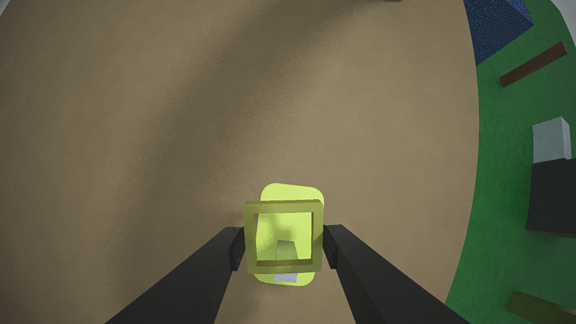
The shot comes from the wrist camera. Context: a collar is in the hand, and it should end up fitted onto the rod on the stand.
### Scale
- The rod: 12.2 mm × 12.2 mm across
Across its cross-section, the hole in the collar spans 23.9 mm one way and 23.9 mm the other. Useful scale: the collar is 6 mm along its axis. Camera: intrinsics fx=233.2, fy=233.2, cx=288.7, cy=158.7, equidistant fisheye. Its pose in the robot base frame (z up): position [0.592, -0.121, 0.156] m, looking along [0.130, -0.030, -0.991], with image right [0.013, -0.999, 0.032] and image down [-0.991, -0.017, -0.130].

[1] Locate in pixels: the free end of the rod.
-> (286, 271)
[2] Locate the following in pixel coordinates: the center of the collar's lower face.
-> (283, 235)
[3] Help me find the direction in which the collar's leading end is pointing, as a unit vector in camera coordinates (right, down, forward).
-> [-0.06, -0.07, 1.00]
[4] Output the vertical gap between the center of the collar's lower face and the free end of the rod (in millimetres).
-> 19.6 mm
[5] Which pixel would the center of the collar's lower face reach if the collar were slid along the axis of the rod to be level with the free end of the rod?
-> (283, 228)
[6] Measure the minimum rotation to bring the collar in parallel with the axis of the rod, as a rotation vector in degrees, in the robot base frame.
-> [-2, 11, 0]
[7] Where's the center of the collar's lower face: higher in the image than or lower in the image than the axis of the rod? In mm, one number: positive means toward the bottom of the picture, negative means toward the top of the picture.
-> -23.6
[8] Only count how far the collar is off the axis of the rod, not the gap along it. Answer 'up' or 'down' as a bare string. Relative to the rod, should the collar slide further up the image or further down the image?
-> down
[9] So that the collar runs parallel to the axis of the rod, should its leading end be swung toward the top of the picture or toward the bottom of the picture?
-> down
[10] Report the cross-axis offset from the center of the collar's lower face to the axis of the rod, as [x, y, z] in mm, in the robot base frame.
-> [-23.6, -1.8, 0.0]
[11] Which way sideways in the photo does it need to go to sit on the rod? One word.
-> right
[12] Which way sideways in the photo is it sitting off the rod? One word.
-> left
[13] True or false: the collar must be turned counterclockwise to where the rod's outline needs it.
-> False
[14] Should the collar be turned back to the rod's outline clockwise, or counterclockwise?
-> clockwise
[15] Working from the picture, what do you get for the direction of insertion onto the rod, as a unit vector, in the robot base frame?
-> [0.00, 0.00, -1.00]
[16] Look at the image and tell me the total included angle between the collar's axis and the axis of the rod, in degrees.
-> 11.3°
